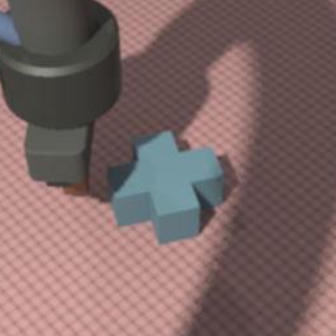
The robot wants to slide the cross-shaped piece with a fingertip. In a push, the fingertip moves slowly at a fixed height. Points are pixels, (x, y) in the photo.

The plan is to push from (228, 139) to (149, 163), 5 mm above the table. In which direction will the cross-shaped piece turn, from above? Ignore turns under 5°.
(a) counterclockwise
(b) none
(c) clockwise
a
